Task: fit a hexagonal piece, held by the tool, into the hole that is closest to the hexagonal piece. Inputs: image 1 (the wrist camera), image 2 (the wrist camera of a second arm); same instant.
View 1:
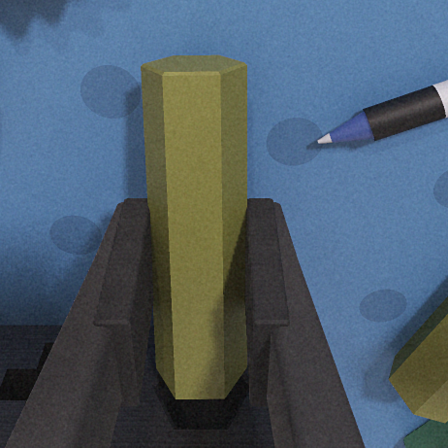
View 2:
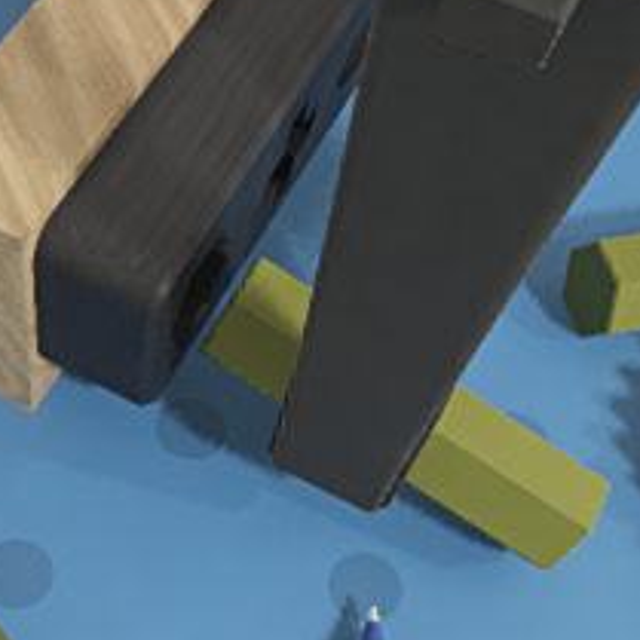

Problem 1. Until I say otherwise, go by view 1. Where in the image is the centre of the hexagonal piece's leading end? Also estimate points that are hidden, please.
(201, 369)
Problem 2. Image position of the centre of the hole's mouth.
(202, 384)
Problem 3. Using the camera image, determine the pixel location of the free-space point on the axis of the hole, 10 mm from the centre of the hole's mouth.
(201, 358)
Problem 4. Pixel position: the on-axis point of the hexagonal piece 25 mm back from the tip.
(199, 281)
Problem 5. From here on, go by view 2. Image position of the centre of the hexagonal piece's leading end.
(228, 304)
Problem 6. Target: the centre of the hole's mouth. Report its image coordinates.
(200, 291)
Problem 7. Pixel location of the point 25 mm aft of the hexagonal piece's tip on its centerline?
(338, 376)
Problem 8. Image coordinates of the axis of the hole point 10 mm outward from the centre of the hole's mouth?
(248, 314)
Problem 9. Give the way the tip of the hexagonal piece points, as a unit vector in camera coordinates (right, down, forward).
[-0.85, -0.53, -0.06]
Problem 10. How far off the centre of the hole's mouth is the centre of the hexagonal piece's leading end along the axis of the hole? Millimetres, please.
5.8 mm
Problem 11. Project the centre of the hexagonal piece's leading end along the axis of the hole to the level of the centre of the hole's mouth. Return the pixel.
(200, 291)
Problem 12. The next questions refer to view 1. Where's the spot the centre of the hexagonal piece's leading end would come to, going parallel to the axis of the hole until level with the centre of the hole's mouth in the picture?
(202, 384)
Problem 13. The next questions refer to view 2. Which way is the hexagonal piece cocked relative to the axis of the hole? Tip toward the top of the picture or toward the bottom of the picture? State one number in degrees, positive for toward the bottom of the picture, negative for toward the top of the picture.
-7
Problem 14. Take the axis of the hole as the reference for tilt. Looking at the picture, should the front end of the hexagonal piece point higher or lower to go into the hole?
lower
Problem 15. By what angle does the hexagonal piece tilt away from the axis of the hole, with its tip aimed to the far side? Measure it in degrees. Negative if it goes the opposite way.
-11
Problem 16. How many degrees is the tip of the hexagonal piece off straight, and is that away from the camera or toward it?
11°, toward the camera
